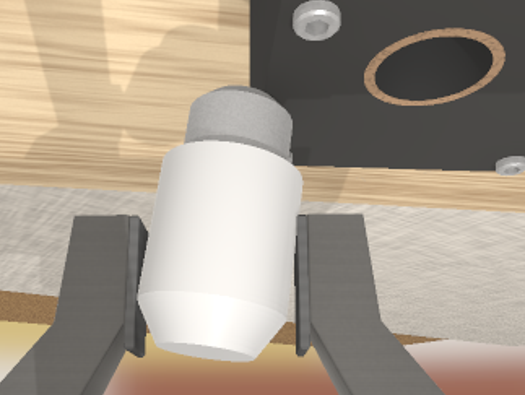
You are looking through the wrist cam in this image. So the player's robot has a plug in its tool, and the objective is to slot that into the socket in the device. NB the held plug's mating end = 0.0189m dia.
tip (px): (243, 106)
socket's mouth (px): (432, 71)
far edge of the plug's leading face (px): (248, 124)
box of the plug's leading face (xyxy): [207, 85, 278, 124]
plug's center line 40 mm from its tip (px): (210, 318)
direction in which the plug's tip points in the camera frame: [0.13, -0.96, 0.26]
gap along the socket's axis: 1 mm
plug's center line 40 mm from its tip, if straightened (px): (243, 321)
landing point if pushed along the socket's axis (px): (243, 100)
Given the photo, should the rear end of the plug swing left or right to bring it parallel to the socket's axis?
right
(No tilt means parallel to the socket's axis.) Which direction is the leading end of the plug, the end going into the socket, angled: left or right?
right
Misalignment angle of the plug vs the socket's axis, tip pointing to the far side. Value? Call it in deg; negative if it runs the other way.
3
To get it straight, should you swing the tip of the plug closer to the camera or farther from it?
closer
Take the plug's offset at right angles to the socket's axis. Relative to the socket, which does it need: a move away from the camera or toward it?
toward
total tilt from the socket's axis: 8°
